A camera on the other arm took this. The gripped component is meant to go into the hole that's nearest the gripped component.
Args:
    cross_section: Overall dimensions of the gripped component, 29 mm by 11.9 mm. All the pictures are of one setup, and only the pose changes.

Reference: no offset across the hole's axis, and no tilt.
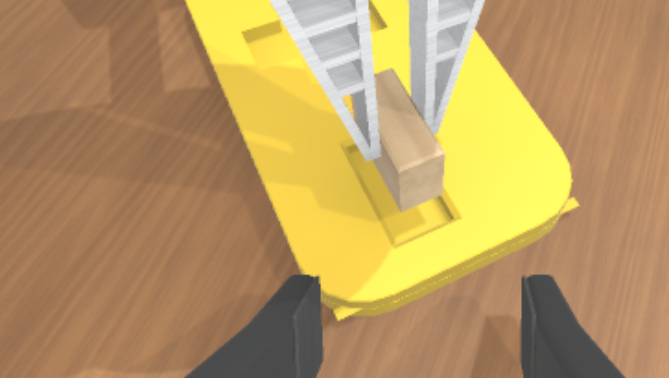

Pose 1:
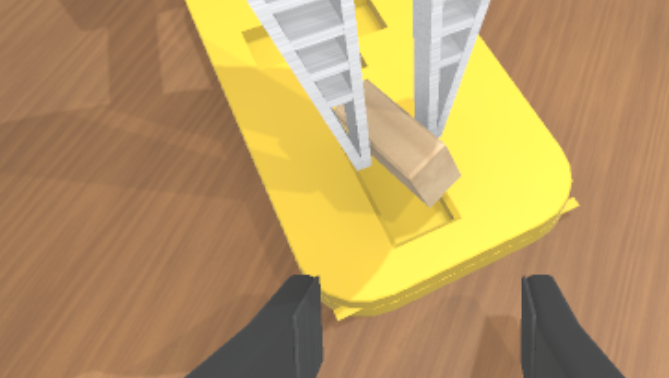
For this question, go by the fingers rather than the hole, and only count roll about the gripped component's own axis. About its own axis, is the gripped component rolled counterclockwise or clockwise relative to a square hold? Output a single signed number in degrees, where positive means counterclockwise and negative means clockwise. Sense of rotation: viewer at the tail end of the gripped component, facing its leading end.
+17

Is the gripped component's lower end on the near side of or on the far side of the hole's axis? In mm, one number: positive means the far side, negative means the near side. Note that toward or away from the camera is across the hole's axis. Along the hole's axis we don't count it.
+1.2

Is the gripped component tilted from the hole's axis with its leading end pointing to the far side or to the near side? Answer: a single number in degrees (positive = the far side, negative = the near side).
+8

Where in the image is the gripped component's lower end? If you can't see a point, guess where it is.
(409,160)

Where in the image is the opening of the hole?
(398,179)

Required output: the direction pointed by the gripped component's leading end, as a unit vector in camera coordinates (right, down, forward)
[0.18, 0.41, 0.90]

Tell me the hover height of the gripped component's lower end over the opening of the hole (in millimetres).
7.5 mm

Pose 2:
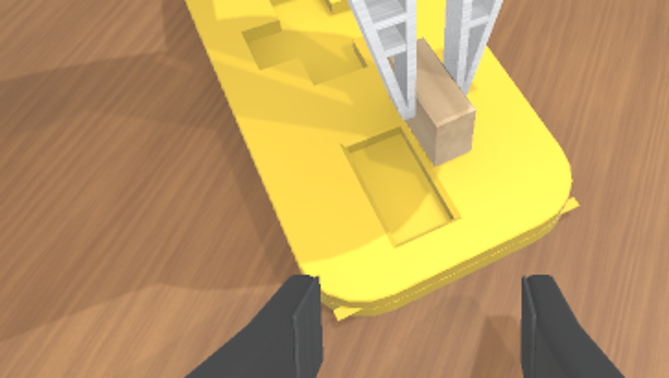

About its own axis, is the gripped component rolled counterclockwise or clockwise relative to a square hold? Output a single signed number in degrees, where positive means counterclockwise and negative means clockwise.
+2

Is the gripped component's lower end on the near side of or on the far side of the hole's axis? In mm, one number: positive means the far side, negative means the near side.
+18.7

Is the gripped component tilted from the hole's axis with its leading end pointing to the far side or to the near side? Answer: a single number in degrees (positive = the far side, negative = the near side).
0

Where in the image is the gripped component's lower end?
(428,123)

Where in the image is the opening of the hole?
(398,179)

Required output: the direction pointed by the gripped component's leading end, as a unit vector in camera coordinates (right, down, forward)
[-0.06, 0.55, 0.84]

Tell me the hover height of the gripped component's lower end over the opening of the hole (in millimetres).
0.2 mm

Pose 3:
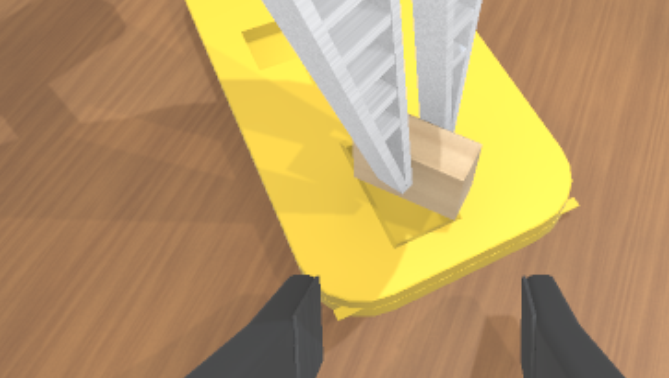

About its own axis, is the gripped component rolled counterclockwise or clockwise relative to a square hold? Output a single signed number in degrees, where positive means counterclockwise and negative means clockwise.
+12

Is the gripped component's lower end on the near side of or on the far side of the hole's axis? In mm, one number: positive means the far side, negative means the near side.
-5.0

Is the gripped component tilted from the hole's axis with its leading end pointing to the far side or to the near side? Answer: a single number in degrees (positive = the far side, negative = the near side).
-1

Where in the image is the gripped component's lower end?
(413,182)

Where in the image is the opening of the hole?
(398,179)

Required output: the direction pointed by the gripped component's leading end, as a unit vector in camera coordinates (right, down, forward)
[-0.13, 0.56, 0.82]

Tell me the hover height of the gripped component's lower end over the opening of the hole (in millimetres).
6.0 mm

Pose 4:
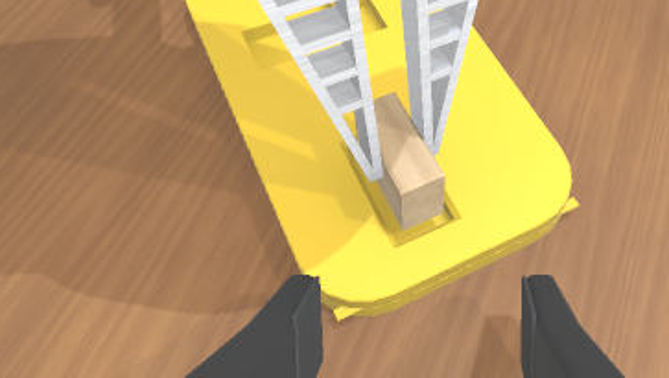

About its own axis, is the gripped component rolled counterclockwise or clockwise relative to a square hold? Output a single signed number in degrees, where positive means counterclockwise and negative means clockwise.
0

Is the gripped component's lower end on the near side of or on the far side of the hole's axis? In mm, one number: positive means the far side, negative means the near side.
-0.9

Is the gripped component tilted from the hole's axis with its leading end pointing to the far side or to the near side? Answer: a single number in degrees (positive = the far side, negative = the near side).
0

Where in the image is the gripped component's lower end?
(400,181)

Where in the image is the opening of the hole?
(398,179)

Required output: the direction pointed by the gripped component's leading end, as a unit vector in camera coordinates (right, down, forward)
[-0.06, 0.55, 0.84]

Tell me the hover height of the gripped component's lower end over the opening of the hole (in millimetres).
0.2 mm

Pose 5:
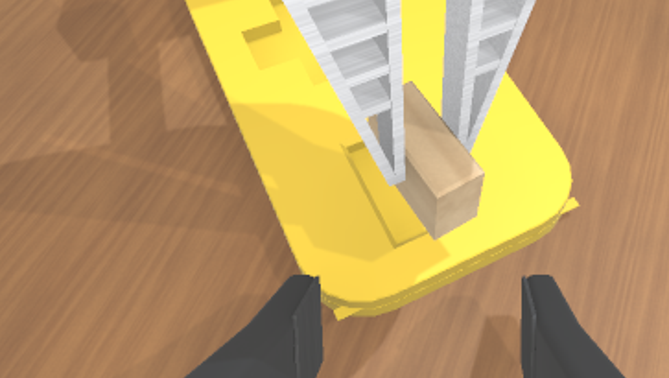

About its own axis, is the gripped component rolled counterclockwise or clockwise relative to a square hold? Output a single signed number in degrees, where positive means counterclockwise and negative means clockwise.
+6

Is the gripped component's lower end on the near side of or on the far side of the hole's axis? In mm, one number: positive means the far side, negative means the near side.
-13.8

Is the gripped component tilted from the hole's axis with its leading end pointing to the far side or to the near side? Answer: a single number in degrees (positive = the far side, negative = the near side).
0

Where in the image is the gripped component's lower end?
(422,184)

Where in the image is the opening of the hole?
(398,179)

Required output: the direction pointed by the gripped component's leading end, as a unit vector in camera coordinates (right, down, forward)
[-0.08, 0.55, 0.83]

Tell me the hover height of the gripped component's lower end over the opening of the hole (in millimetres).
20.2 mm

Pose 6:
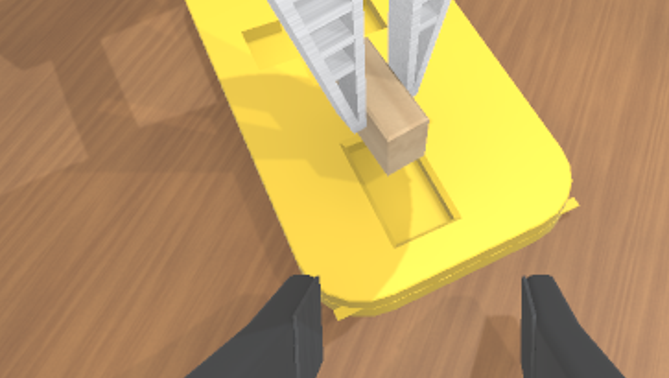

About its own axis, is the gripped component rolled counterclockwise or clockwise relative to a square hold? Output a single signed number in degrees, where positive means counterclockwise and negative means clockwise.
-5

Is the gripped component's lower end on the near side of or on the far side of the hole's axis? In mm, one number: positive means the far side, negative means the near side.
+12.3

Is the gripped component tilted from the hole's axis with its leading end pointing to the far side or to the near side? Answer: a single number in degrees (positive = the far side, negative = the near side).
+6

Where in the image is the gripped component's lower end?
(377,126)

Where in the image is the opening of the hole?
(398,179)

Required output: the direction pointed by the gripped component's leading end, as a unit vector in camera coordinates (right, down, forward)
[-0.12, 0.45, 0.88]

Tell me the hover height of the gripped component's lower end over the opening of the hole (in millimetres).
8.5 mm

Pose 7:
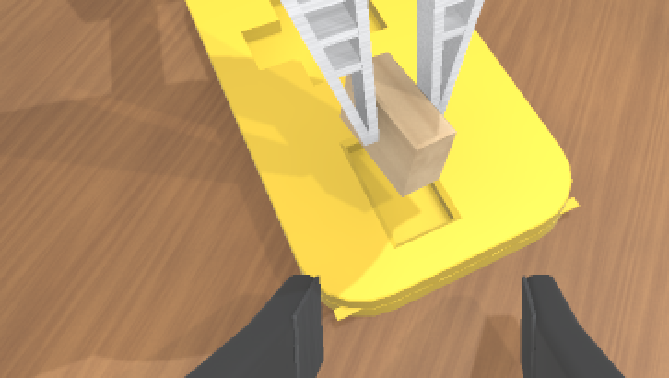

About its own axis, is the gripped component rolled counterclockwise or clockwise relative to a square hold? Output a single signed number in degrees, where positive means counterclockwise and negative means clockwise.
+9

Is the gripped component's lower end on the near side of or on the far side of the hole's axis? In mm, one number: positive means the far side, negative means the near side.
+1.6

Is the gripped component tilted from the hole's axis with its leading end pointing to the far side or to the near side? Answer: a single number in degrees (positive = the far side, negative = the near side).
-4

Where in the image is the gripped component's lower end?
(388,149)

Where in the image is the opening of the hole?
(398,179)

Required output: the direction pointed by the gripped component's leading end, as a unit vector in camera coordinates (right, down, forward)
[-0.25, 0.60, 0.76]

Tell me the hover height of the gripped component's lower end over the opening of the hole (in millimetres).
12.6 mm
